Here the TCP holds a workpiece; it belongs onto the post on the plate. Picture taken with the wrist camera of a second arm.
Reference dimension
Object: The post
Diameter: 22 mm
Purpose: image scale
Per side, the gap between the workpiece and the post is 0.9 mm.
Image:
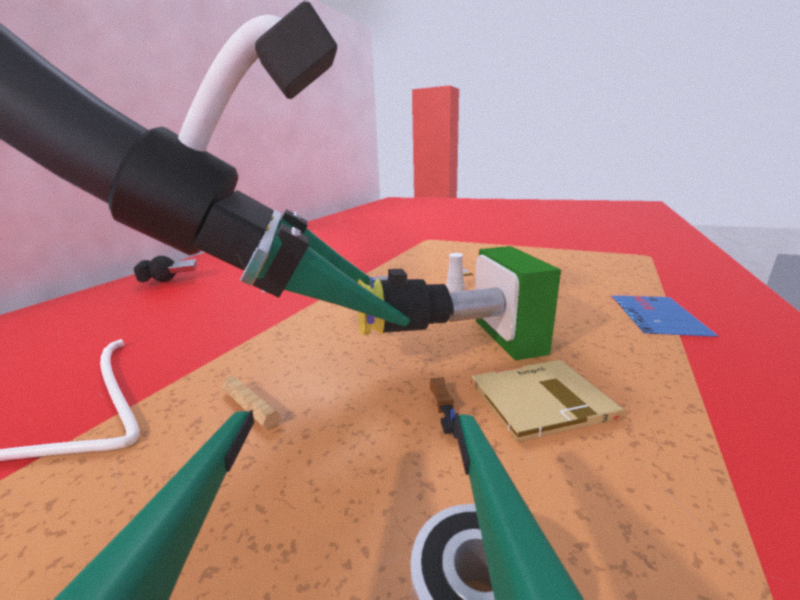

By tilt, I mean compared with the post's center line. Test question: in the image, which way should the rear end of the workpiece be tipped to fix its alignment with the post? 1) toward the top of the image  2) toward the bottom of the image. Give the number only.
2
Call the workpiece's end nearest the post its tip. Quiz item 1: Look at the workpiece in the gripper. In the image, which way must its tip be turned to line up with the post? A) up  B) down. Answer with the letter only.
A
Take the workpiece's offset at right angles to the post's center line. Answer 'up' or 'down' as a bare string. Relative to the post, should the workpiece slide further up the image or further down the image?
down
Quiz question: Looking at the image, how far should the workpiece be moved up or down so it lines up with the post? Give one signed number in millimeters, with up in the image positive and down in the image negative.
-3.5 mm
